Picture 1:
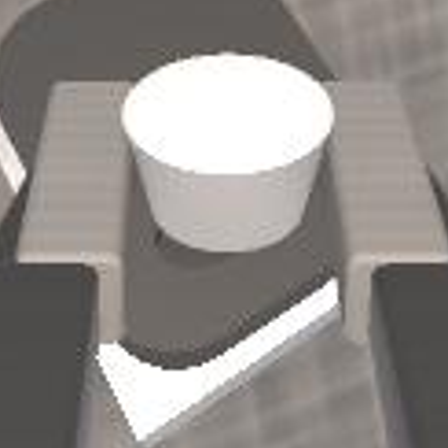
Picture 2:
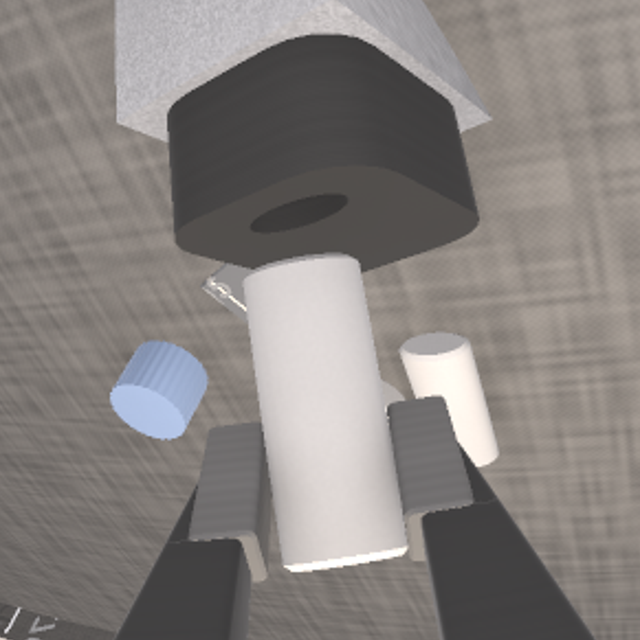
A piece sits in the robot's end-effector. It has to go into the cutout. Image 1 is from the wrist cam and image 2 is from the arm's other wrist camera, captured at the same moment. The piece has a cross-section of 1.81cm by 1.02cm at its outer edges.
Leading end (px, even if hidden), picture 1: [227, 208]
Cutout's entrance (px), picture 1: [220, 213]
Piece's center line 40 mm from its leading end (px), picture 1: [227, 125]
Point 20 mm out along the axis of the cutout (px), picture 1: [223, 174]
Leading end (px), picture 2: [299, 265]
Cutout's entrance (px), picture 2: [298, 214]
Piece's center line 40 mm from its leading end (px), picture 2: [341, 526]
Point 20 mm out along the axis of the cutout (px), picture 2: [314, 335]
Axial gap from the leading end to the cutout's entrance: 9.0 mm
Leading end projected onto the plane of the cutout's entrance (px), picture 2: [292, 212]
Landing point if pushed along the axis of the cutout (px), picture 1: [226, 224]

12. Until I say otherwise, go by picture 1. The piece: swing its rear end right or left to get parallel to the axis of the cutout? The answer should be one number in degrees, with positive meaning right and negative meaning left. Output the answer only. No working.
1.5

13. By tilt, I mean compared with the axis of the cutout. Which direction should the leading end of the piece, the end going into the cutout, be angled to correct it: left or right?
left

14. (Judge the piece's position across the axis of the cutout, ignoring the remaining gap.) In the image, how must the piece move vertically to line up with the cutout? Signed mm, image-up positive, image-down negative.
+1.4 mm

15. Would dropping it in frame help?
No

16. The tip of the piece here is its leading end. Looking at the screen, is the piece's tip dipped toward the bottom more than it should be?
No

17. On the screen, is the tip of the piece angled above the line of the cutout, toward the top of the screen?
Yes

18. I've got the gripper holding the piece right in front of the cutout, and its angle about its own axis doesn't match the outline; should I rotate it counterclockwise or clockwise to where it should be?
Rotate it 31.2° counterclockwise.

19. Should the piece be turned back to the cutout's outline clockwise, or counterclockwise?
counterclockwise
